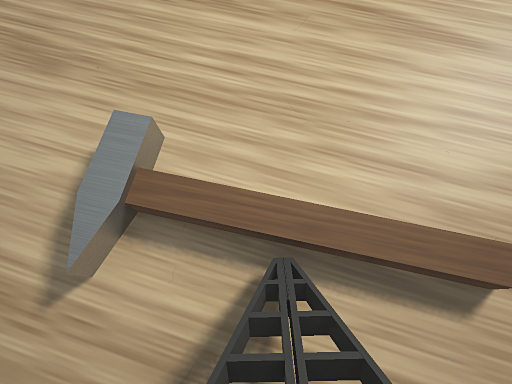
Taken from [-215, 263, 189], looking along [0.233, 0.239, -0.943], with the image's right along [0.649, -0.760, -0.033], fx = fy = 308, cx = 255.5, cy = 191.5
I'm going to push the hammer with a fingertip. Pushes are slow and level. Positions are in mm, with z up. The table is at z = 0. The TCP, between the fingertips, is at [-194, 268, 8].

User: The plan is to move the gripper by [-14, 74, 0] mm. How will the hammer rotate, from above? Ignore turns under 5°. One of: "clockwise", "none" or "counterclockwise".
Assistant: counterclockwise

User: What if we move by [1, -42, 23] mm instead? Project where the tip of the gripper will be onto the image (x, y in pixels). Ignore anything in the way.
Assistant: [356, 317]

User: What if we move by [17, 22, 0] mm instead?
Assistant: [273, 219]

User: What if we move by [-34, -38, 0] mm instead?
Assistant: [299, 365]
